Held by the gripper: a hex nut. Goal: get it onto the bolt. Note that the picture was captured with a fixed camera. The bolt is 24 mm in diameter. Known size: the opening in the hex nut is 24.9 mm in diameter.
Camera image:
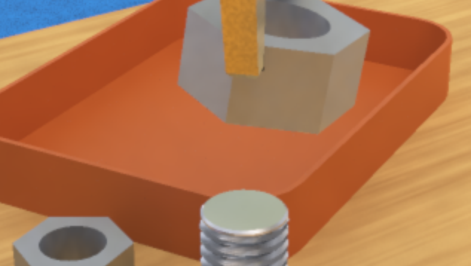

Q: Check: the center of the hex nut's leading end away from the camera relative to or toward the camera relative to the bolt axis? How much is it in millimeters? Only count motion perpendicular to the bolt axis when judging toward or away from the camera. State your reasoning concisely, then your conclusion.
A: Bottom at (266, 95), bolt at (244, 209)
Gap along the axis ≈ 34.2 mm
Pushed straight on, it lands at (265, 216)
Its miss has a component of 6.2 px toward the camera
Scale that way ≈ 1.91 px/mm
Offset = 6.2 / 1.91 = 3.2 mm
Answer: toward, 3.2 mm
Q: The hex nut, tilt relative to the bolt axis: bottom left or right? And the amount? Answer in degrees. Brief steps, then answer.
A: Bottom at (266, 95)
20 mm back along its center line: (279, 20)
If it were straight, that would be at (267, 20)
The difference has a component of 12.7 px right
At about 4.17 px/mm, that's 12.7 / 4.17 = 3.0 mm
Its back end leans asin(3.0 / 20) = 9° that way, so its bottom points left
Answer: left, 9°
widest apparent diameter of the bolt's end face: 83 px
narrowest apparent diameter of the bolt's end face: 41 px
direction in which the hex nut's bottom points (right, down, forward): [-0.15, 0.88, 0.44]
